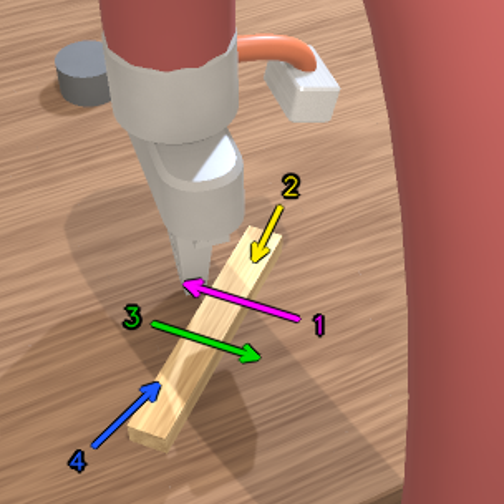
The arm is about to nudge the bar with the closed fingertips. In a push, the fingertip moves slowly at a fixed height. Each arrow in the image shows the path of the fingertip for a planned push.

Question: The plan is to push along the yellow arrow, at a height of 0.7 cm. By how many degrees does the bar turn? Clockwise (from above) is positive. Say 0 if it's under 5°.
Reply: 0
